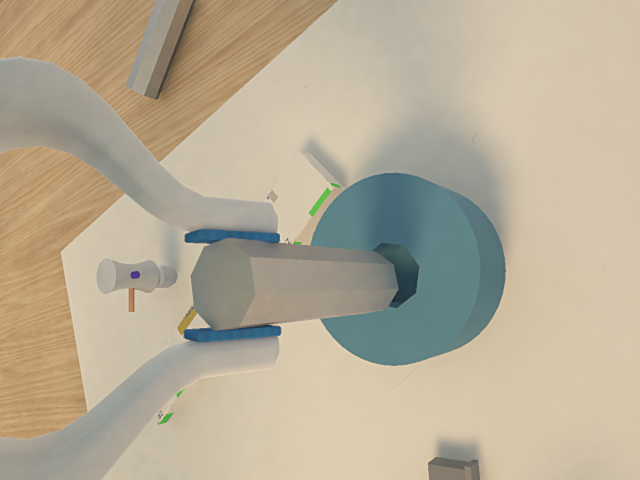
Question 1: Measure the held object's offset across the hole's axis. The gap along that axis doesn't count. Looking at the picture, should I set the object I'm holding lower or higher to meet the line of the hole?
higher

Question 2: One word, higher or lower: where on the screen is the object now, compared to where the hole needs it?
lower
